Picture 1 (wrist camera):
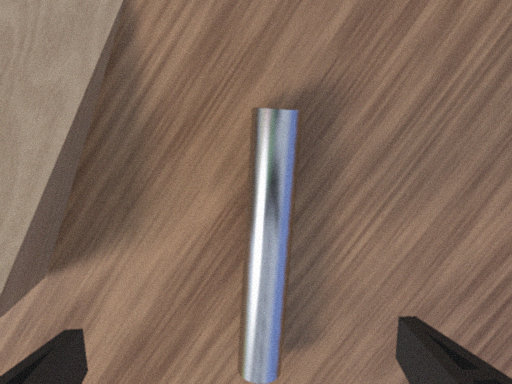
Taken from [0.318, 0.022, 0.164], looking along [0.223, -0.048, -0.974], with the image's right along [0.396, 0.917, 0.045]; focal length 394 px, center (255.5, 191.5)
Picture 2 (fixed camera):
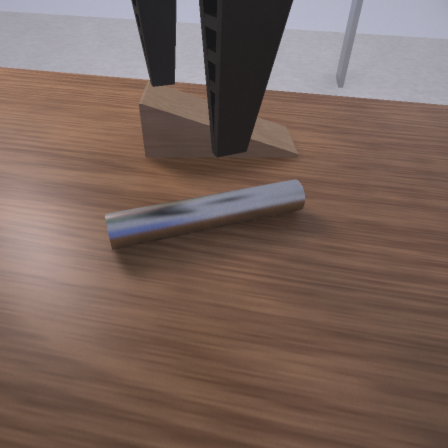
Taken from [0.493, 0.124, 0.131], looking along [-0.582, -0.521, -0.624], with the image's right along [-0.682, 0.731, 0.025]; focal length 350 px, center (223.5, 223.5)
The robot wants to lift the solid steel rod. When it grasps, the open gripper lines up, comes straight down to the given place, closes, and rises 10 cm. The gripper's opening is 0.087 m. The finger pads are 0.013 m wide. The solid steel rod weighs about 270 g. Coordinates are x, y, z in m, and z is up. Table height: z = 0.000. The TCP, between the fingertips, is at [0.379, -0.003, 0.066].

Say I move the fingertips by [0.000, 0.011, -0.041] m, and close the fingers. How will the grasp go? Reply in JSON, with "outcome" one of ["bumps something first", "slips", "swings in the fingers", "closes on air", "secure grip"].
{"outcome": "closes on air"}

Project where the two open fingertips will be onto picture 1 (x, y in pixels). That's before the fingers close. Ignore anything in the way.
[153, 270] and [381, 262]

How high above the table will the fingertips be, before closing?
0.025 m
